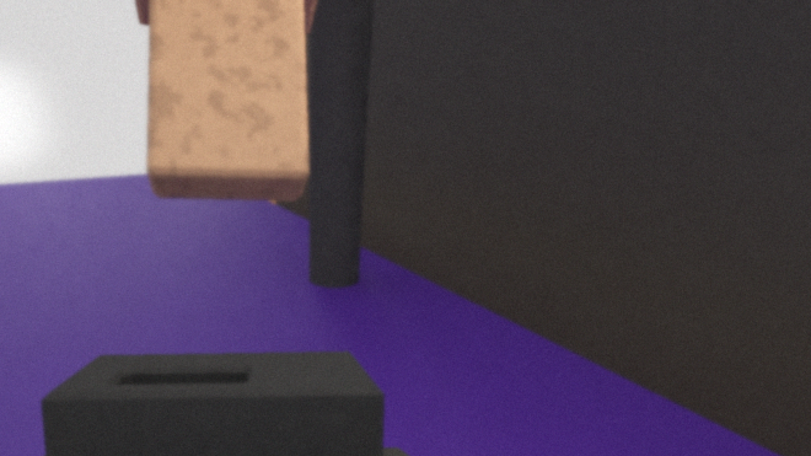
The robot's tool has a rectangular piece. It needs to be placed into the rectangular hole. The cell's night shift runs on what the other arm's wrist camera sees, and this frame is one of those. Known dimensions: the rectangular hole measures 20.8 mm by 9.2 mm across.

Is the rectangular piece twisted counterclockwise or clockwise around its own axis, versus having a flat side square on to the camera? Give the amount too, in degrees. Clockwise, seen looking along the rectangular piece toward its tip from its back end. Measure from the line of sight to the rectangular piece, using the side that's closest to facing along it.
Counterclockwise, 1°
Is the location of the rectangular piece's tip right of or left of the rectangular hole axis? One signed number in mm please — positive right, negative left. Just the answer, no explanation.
7.3
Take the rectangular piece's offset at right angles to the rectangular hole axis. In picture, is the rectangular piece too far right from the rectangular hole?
Yes
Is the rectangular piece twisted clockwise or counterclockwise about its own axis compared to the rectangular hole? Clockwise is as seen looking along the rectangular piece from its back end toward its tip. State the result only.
Counterclockwise
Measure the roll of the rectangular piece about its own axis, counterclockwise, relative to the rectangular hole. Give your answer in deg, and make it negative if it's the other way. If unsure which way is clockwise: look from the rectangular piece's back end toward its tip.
4
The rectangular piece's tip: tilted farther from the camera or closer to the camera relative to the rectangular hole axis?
Closer
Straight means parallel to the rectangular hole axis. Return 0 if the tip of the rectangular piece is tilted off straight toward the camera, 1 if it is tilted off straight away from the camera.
0
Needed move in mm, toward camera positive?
-12.5 mm
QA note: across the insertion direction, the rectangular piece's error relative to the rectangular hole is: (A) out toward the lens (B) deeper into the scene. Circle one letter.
A
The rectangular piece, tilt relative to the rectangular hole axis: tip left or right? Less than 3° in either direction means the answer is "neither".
neither
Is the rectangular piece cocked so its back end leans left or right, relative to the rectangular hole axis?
Right
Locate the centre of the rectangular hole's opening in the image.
[183, 375]
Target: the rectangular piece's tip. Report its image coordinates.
[228, 188]
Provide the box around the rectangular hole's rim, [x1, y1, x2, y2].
[110, 367, 248, 383]
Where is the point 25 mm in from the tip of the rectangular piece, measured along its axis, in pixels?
[227, 16]
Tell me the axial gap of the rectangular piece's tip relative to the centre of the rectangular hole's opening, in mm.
27.9 mm
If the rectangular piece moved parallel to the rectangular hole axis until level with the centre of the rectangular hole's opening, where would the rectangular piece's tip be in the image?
[233, 395]
